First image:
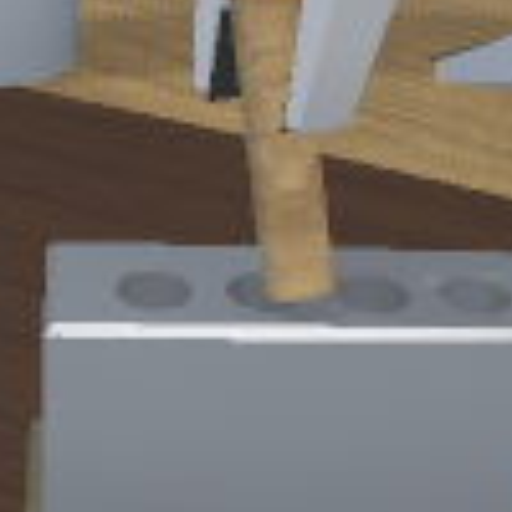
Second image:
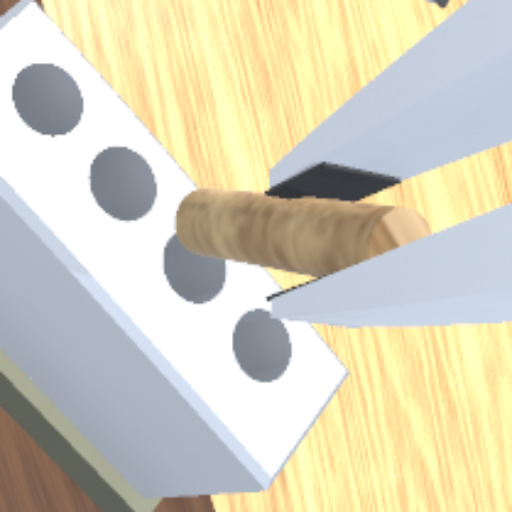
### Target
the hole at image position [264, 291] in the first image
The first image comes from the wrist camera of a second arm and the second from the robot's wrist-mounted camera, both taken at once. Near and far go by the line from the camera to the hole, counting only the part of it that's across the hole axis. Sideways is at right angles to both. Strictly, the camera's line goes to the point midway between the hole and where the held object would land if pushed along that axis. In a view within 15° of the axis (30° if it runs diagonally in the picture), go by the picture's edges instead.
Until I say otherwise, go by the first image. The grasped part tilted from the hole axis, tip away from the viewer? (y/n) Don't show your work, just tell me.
No
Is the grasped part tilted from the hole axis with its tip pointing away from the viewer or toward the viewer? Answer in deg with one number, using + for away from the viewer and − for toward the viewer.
-12
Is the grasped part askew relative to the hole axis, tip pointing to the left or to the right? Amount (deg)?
13° right
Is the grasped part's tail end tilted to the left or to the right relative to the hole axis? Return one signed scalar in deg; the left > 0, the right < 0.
+13
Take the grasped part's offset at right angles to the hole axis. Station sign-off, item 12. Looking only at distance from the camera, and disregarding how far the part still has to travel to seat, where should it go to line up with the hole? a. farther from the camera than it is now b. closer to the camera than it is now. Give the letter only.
a
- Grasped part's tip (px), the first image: (299, 290)
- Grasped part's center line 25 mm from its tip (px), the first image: (284, 158)
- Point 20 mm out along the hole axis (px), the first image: (274, 197)
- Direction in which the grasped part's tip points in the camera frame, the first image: [0.11, 0.96, 0.26]
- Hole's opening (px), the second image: (195, 266)
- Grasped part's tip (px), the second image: (204, 221)
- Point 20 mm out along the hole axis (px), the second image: (258, 244)
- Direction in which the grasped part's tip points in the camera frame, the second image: [-0.46, -0.29, 0.84]
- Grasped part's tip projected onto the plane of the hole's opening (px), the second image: (193, 226)
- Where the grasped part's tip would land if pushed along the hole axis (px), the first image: (297, 307)
